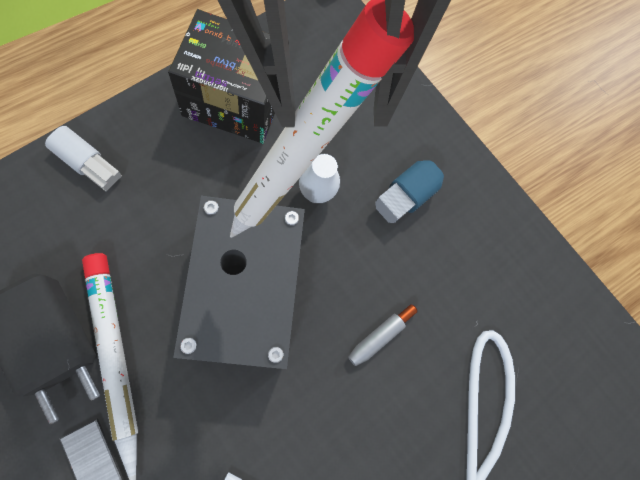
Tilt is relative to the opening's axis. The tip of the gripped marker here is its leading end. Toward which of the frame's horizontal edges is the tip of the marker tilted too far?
Toward the bottom edge
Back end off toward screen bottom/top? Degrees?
Toward screen top, 9°
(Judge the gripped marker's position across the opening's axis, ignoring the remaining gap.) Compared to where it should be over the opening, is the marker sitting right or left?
right
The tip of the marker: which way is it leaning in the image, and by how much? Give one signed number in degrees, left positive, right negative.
18°
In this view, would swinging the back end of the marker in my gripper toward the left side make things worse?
No
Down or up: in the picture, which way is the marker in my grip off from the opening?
up
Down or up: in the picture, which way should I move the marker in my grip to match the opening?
down
